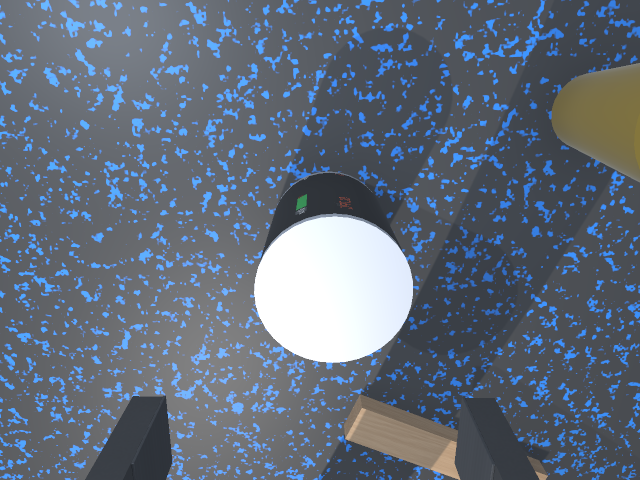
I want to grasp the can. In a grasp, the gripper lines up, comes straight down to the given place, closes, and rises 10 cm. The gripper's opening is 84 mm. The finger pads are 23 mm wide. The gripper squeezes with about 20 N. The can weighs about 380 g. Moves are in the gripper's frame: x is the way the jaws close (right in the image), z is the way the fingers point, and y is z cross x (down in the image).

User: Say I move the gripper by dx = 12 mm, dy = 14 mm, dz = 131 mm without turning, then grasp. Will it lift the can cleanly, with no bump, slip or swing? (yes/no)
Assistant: yes
